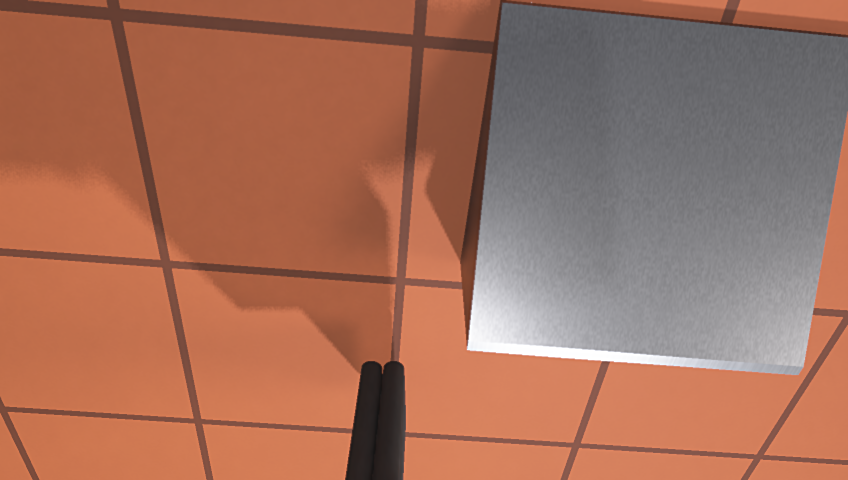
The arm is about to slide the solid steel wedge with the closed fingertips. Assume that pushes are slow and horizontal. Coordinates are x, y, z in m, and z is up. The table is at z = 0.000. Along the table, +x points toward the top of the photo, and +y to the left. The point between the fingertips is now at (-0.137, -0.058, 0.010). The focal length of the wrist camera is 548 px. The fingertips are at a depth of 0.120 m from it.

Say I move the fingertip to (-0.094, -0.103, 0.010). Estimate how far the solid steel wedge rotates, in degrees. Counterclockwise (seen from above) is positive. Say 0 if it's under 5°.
-25

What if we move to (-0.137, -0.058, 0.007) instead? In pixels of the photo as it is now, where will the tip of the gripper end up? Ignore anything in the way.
(385, 384)
